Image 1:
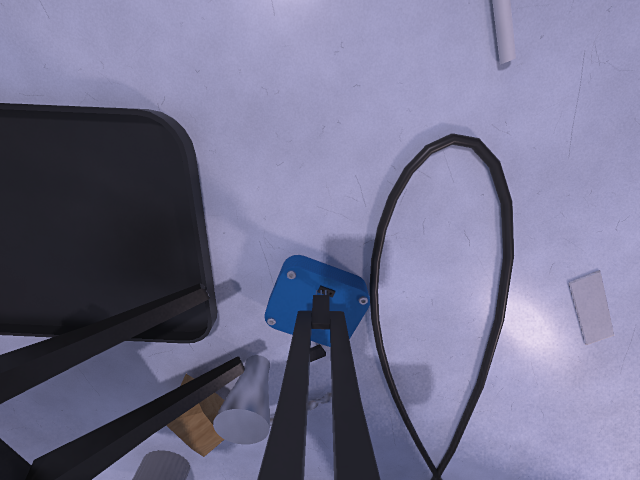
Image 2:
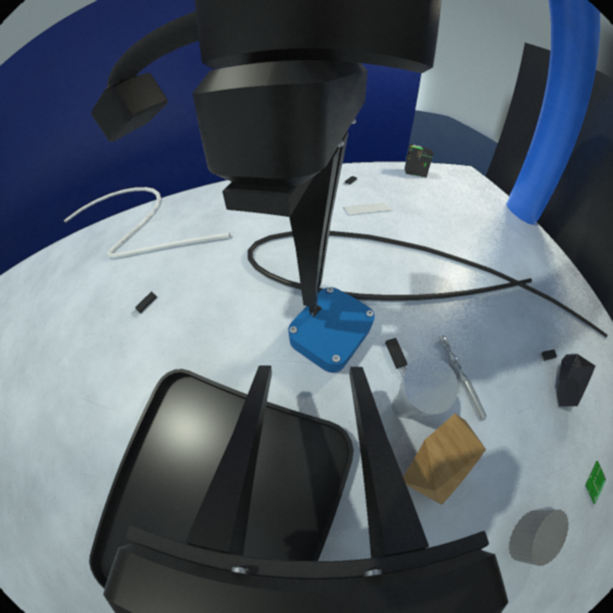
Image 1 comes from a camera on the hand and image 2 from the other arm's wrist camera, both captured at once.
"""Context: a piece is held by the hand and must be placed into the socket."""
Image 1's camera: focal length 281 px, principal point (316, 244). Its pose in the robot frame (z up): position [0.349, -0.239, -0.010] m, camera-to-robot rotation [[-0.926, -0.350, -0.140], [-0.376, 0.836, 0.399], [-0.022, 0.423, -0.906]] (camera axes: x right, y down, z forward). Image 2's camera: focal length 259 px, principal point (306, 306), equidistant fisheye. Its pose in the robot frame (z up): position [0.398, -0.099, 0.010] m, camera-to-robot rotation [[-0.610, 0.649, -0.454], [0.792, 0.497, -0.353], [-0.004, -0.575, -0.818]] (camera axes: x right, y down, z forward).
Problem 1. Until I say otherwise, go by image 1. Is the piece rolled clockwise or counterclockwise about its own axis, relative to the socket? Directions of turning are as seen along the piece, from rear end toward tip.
counterclockwise

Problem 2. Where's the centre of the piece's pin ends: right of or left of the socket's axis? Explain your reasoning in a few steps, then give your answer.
Tip at (321, 290), socket at (326, 292)
Gap along the axis ≈ 0.2 mm
Pushed straight in, it lands at (321, 290)
Its miss has a component of 5.4 px left
Scale that way ≈ 1.8 px/mm
Offset = 5.4 / 1.8 = 3.0 mm
Final answer: left

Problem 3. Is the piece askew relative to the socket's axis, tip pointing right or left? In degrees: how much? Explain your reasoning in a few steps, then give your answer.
Tip at (321, 290)
20 mm back along its center line: (320, 313)
If it were straight, that would be at (320, 313)
The difference has a component of 0.0 px right
At about 2.04 px/mm, that's 0.0 / 2.04 = 0.0 mm
Its rear end leans asin(0.0 / 20) = 0° that way
Final answer: 0°
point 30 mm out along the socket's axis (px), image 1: (327, 329)
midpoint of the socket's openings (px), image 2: (315, 310)
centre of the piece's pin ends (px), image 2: (313, 313)
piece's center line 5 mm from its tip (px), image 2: (313, 309)
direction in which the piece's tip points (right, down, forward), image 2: [0.00, 0.58, 0.82]
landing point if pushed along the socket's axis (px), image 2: (313, 313)

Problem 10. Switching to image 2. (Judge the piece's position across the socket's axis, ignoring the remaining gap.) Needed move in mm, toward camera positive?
-2.7 mm
